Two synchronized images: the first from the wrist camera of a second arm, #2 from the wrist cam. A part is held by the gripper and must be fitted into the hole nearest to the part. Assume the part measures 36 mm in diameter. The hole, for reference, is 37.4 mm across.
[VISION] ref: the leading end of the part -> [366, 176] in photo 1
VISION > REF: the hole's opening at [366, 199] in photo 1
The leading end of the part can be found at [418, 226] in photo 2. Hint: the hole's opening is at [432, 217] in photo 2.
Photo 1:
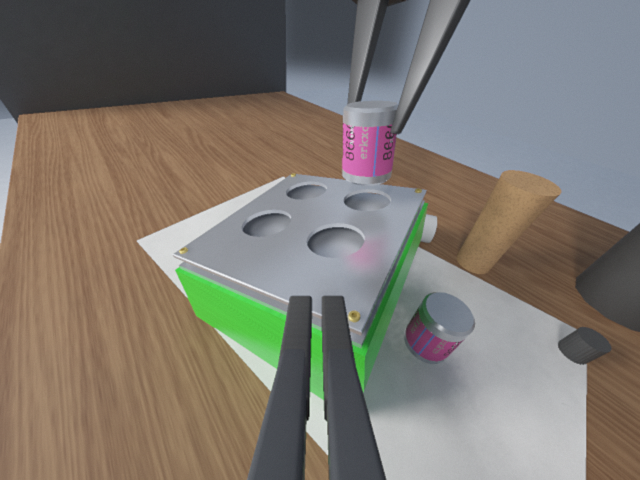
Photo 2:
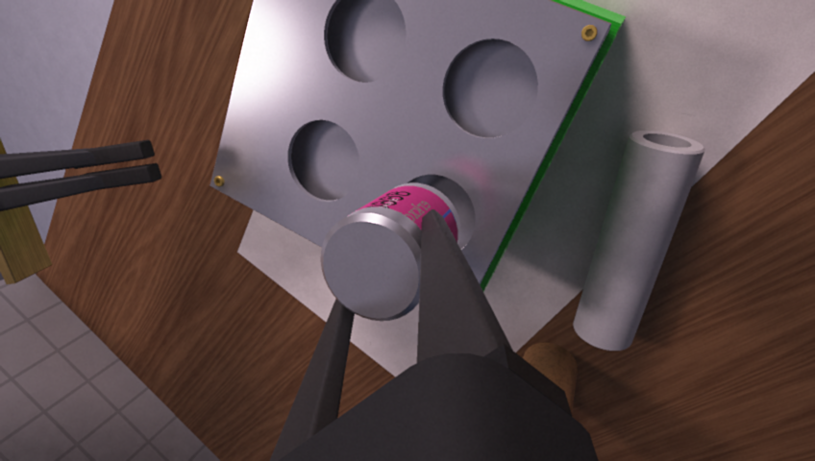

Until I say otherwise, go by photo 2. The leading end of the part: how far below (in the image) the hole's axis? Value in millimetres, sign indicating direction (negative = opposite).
-1
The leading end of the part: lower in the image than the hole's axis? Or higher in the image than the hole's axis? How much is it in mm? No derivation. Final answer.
Higher, 1 mm
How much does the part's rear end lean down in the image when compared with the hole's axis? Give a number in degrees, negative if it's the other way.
3
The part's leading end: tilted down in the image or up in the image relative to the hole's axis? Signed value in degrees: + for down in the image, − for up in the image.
-3
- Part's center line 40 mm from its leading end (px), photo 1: [370, 118]
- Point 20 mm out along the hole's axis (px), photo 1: [367, 175]
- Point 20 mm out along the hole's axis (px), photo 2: [418, 228]
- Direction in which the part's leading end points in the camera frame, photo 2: [0.33, -0.29, 0.90]
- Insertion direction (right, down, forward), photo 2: [0.34, -0.24, 0.91]
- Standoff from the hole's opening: 19 mm
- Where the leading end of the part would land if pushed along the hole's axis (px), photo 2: [432, 215]
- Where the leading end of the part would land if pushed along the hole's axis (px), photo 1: [366, 199]
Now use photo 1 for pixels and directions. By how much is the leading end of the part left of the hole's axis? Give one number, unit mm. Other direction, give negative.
1
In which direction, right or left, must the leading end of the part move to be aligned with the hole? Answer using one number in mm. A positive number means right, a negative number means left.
1
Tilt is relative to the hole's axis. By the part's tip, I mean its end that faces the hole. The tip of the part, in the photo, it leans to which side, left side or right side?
left
